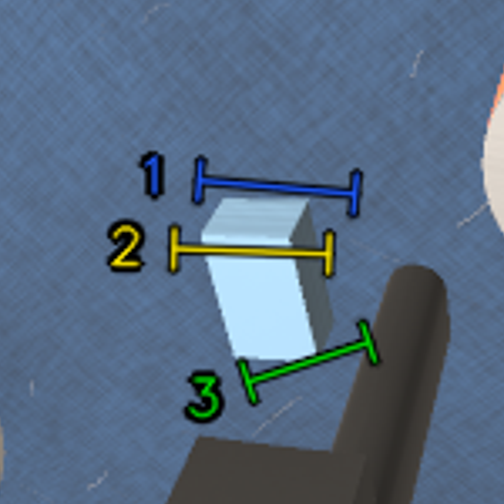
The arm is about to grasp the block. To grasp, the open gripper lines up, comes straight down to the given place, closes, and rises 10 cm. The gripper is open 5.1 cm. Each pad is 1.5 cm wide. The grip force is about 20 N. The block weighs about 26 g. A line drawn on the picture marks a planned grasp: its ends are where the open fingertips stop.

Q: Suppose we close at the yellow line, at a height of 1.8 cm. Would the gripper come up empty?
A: No.
